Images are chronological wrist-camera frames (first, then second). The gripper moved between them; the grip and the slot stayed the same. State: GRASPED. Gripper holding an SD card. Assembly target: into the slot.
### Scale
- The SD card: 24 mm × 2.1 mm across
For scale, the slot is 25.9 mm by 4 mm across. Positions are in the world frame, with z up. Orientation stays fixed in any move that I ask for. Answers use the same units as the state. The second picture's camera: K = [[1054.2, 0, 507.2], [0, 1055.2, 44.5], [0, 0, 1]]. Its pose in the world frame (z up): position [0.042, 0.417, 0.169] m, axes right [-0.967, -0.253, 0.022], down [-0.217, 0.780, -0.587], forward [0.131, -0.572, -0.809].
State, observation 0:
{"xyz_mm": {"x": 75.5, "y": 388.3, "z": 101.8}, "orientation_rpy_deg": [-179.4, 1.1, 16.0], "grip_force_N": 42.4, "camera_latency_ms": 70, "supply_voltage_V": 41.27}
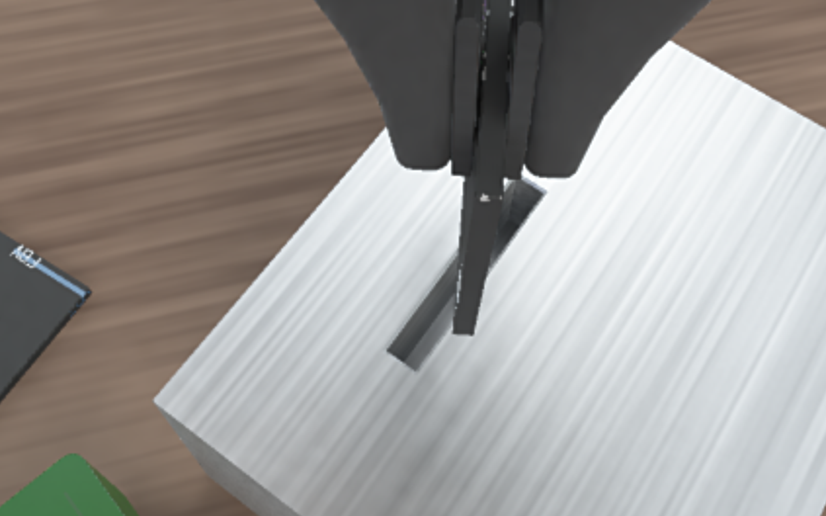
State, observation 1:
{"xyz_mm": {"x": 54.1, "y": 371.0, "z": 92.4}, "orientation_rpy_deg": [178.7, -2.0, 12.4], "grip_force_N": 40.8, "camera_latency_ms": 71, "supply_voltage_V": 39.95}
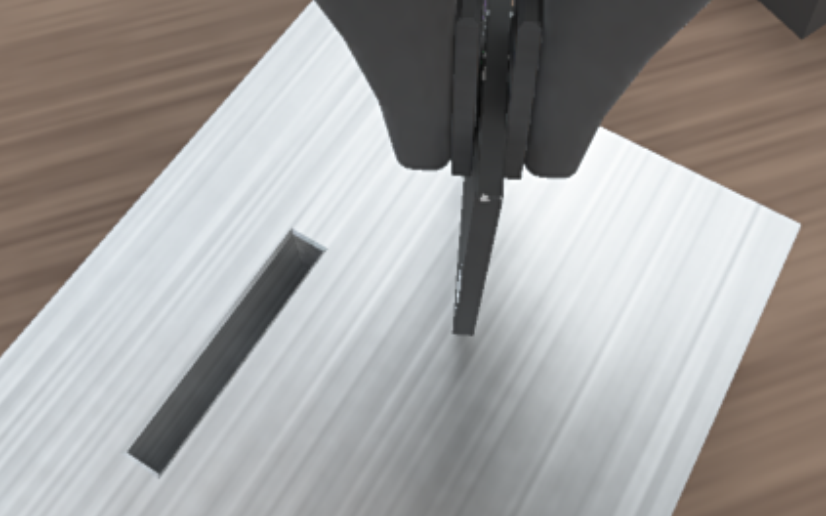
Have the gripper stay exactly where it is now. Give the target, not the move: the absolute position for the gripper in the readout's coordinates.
{"x": 54.1, "y": 371.0, "z": 92.4}
